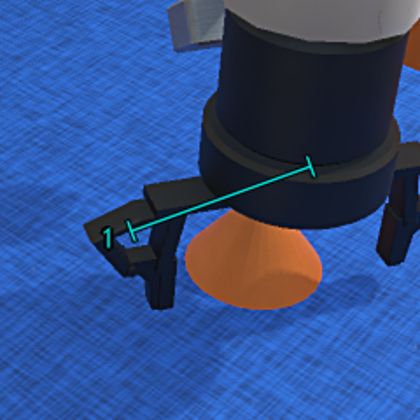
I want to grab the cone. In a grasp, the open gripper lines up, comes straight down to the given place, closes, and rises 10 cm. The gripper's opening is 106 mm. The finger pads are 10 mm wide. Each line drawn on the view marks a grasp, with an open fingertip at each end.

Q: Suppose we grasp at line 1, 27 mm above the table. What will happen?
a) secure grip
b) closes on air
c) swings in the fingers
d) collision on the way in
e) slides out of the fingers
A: b
